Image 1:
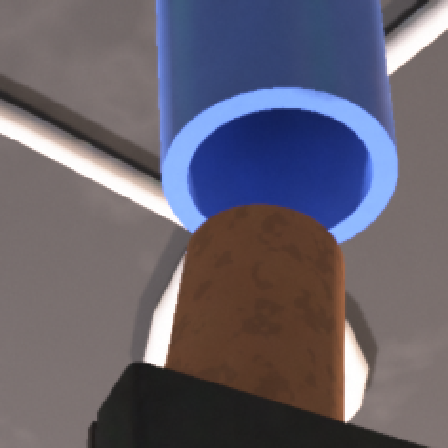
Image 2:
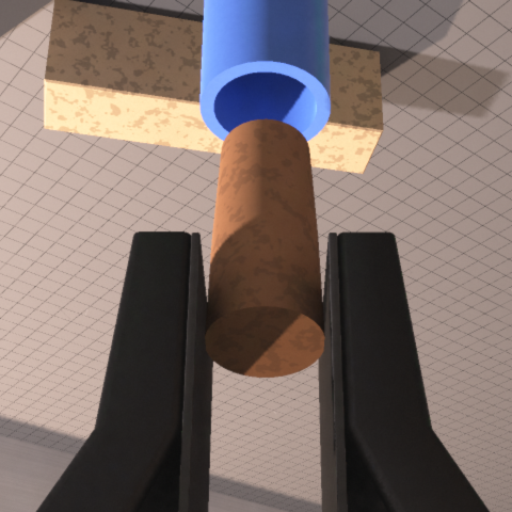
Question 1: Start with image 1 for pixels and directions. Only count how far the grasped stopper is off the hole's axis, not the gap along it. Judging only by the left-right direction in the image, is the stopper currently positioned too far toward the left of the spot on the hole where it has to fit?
Yes
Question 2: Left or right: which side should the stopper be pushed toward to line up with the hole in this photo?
right
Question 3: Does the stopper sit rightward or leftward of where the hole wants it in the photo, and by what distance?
Leftward, 1.3 mm
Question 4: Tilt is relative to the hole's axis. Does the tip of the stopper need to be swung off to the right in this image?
No.
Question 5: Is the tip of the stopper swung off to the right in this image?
Yes.
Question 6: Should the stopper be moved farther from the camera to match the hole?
Yes
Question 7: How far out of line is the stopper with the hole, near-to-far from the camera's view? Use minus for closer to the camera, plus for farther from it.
-0.8 mm
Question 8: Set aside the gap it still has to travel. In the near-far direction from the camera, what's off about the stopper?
It's too near the camera.
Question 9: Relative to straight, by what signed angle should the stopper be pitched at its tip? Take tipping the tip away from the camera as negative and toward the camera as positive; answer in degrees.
+4°
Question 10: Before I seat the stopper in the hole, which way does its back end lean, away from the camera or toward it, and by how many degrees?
Toward the camera, by 4 degrees.
